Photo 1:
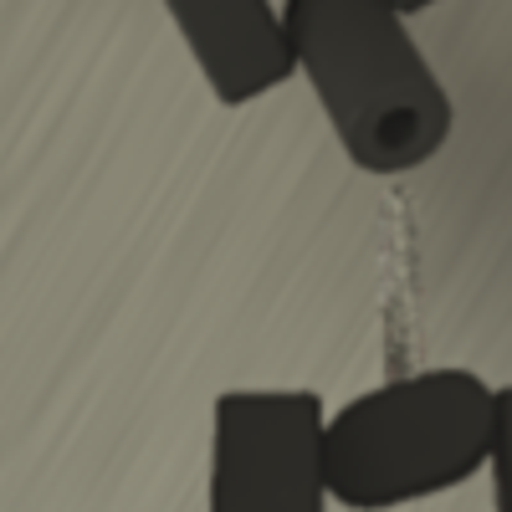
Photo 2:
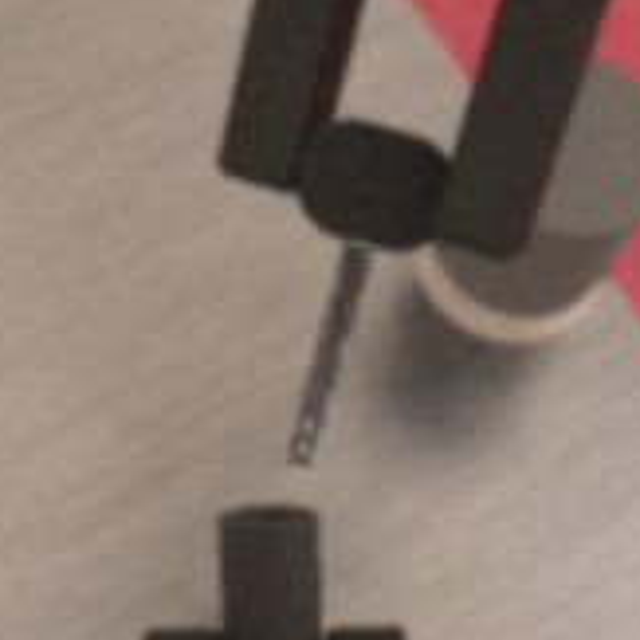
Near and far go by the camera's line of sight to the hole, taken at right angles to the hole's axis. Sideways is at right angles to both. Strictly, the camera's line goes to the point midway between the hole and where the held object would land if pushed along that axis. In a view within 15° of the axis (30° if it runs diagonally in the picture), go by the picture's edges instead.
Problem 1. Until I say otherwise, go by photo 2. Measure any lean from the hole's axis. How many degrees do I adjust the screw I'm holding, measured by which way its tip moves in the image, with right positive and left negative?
17°
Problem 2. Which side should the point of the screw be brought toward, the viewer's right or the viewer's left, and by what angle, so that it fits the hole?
The viewer's right, 17°
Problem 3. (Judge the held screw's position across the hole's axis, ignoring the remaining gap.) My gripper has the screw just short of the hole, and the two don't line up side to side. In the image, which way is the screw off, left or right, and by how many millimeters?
Right, 3.6 mm
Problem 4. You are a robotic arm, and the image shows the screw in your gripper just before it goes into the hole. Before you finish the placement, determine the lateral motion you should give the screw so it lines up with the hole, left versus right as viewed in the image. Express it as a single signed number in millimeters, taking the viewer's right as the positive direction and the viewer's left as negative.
-3.6 mm
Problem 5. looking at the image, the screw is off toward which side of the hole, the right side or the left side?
the right side
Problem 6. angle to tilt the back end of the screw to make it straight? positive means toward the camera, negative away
-6°
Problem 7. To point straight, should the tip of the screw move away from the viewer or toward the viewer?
toward
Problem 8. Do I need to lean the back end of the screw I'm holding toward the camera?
No.
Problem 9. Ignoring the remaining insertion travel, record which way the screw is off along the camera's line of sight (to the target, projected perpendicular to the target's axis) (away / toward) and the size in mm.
Away, 4.5 mm
